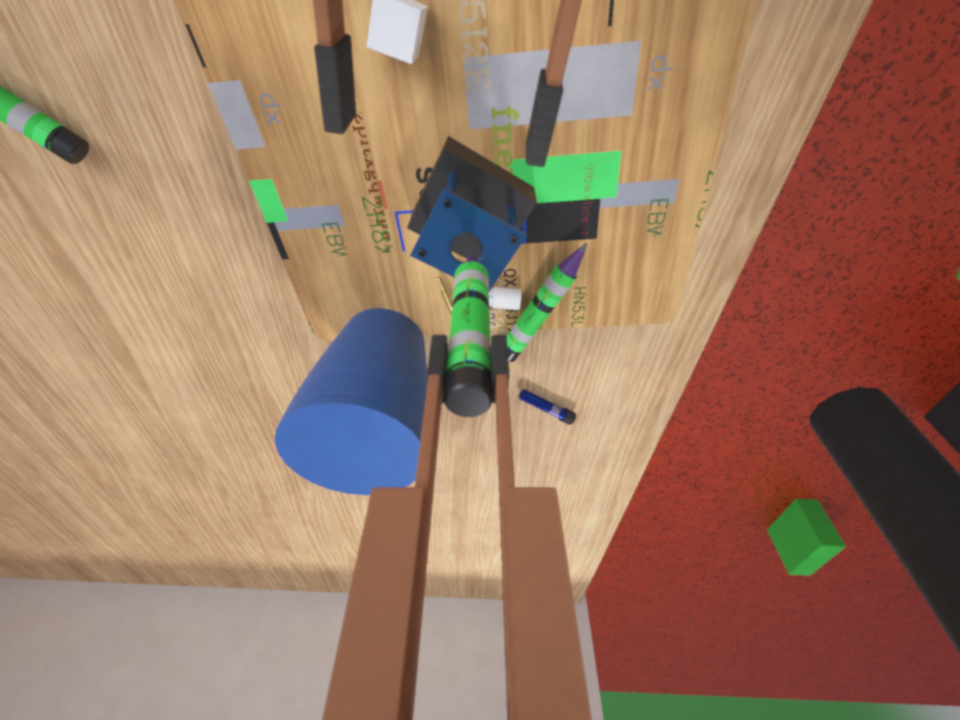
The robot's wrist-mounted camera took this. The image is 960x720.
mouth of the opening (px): [466, 249]
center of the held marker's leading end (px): [472, 254]
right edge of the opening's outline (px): [482, 251]
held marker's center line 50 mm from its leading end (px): [470, 303]
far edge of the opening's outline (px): [465, 264]
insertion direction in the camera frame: [0.03, -0.66, 0.75]
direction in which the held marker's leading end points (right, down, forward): [0.00, -0.65, 0.76]
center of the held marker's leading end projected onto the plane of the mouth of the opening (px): [472, 252]
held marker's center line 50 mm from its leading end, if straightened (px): [468, 304]
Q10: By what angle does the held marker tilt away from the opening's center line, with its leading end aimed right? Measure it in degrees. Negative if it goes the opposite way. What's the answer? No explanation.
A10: -1
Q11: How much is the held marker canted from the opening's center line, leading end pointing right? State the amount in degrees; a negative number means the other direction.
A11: -1
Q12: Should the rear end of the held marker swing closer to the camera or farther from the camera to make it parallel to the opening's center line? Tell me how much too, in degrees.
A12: farther, 1°
